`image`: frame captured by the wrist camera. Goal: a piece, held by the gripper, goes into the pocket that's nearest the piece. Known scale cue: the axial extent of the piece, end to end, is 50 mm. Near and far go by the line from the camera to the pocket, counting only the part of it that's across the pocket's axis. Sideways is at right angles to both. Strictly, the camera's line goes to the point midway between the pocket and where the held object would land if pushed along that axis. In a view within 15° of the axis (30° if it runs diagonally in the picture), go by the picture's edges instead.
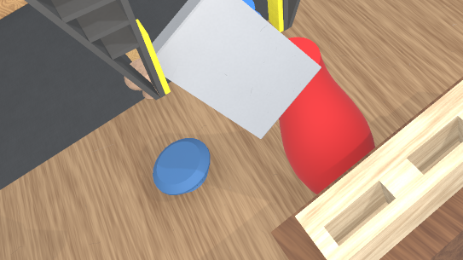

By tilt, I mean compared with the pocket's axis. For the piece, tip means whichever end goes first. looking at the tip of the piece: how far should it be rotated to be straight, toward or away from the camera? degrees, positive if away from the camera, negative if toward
+14.4°
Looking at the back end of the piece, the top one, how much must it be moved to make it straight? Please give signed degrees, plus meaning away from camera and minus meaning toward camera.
-14.4°
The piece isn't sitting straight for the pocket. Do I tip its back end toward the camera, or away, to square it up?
Toward
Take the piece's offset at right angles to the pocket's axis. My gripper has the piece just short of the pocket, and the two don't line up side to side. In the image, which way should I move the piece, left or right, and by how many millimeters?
Right, 6 mm
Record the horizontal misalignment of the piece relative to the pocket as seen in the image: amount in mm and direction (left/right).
6 mm left
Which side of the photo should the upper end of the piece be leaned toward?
The right.
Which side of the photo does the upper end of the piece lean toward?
The left.
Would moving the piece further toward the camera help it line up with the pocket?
Yes
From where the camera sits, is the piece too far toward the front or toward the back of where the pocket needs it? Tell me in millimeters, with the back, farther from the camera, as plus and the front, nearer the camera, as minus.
+13 mm
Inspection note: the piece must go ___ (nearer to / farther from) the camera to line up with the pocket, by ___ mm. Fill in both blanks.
Nearer to, 13 mm
